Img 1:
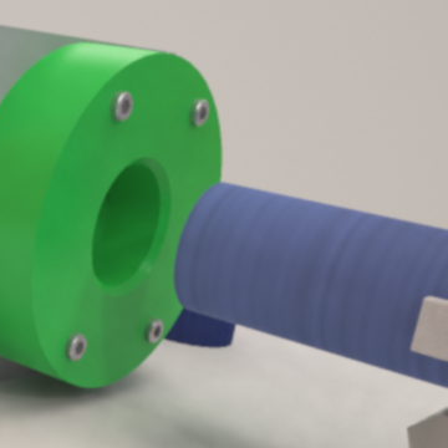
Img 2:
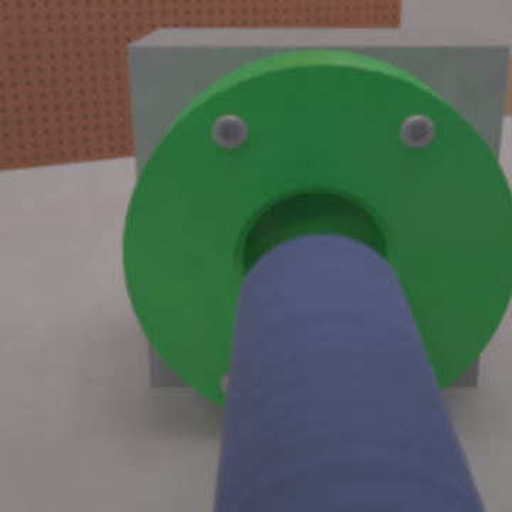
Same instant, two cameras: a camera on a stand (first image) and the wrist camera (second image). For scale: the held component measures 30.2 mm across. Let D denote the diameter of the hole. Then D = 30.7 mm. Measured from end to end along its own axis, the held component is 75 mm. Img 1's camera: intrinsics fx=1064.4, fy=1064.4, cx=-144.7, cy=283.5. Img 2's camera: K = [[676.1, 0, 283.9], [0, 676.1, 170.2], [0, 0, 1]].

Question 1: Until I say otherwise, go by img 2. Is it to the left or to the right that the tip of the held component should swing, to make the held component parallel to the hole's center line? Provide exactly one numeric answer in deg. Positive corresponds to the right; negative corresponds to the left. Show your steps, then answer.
Tip at [320, 312]
30 mm back along its center line: [333, 420]
If it were straight, that would be at [331, 420]
The difference has a component of 2.1 px to the right
At about 7.26 px/mm, that's 2.1 / 7.26 = 0.3 mm
Its rear end leans asin(0.3 / 30) = 1° that way, so its tip points to the left
Answer: 1
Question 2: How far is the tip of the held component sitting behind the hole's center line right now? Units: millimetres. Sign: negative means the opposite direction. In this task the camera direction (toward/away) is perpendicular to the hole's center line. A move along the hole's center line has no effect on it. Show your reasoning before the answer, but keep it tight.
Img 2: tip at [320, 312], hole at [315, 264]
Img 1: tip at [208, 247], hole at [132, 227]
Let g be the gap along the axis, d the offset away from img 2's camera, and s the offset to the right in img 2
s ≈ 0.0 mm
In img 2 it looks 8.5 mm out along the axis: 0.43 g + 0.9 d = 8.5
In img 1 it looks 17.4 mm out along the axis: 0.88 g + 0.13 d + 0.47 s = 17.4
Solving: g = 19.8 mm, d = 0.0 mm
Answer: 0.0
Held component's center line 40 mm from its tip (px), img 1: [389, 293]
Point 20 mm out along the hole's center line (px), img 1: [209, 247]
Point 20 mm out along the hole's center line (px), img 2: [320, 312]
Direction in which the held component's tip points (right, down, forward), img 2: [-0.01, -0.30, 0.95]
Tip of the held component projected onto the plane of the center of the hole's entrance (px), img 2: [315, 264]
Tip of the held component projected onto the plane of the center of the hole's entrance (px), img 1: [132, 227]
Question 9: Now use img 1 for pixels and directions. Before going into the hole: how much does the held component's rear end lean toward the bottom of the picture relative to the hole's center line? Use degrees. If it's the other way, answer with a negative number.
0
